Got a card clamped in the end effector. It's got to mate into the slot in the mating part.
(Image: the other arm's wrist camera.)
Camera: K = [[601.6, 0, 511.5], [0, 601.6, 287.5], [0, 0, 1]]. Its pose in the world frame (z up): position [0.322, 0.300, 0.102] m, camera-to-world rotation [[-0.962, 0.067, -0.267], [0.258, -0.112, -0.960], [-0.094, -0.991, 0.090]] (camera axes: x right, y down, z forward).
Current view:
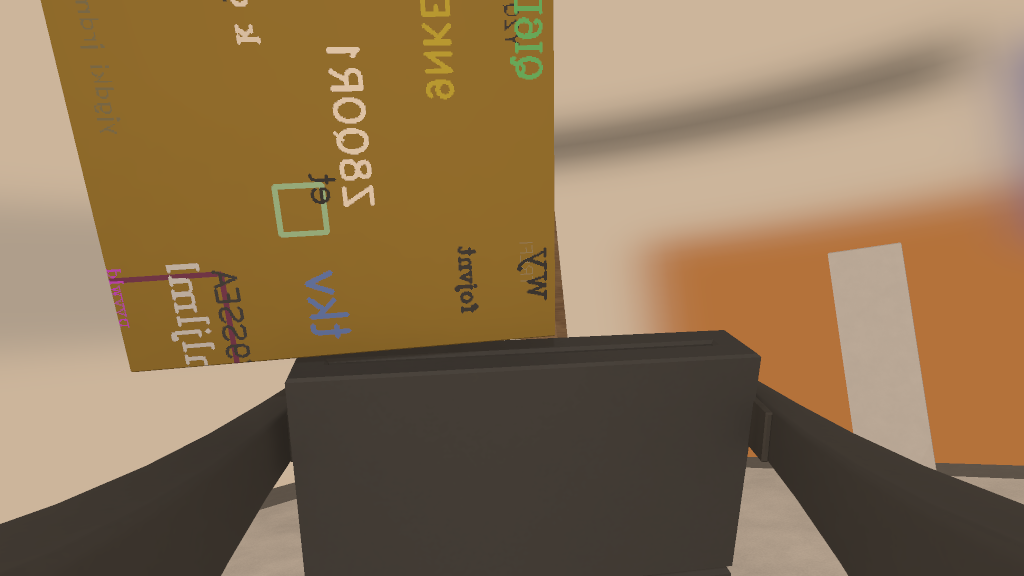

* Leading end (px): x=353, y=352
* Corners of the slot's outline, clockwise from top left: x=337, y=359, x=704, y=341, x=708, y=344, x=336, y=363
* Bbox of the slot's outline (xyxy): [336, 341, 708, 363]
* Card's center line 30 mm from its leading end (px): x=326, y=115
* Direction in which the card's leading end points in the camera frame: [0.03, 0.95, 0.31]
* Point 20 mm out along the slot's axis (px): x=533, y=208
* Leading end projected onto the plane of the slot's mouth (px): x=354, y=361

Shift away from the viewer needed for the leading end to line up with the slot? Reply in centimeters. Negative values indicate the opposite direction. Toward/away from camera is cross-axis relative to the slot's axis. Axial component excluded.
+0.14

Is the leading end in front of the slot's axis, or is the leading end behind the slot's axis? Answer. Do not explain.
In front

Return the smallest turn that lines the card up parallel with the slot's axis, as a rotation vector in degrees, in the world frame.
[1, -2, 1]

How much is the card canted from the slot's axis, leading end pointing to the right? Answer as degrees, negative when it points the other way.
+2

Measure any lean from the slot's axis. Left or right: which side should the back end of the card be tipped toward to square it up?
Right

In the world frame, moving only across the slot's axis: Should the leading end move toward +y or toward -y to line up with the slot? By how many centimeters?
+y, 0.23 cm

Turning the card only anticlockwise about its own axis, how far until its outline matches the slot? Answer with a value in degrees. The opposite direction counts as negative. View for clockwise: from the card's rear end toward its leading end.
0

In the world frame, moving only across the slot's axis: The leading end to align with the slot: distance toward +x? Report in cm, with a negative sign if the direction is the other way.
-2.36

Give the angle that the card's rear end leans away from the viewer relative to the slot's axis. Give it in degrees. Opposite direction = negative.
-1

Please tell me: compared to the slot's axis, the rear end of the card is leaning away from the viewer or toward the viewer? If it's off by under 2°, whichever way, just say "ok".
ok

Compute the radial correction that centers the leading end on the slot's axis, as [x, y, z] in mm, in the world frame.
[-23.6, 2.3, -1.0]
